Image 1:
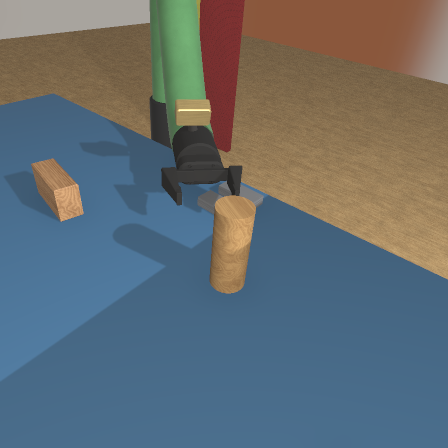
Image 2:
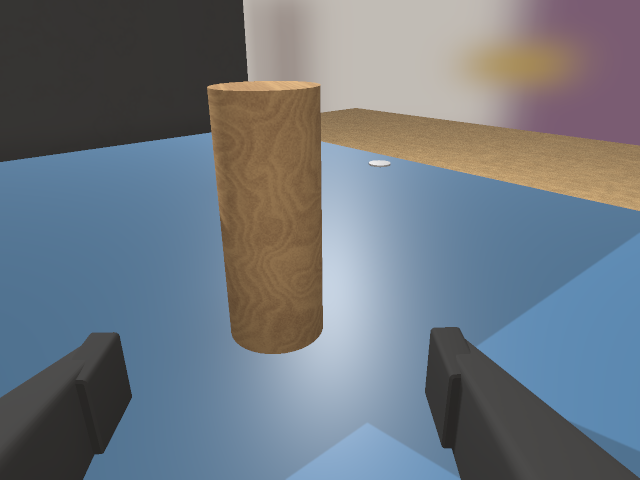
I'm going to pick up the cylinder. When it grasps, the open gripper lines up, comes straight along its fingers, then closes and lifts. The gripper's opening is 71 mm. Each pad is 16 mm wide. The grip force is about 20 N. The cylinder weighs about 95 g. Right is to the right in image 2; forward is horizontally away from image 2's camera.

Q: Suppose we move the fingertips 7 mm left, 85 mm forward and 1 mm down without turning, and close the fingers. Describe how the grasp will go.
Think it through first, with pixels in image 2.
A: Open fingertips: (188, 235) and (366, 232)
Their height above the table: 53 mm
Way in: clear.
The fingers overlap it by 7 mm from their tips.
They only catch its edge, so the first finger pushes it aside.
Answer: A finger catches its edge, and pushes it aside.
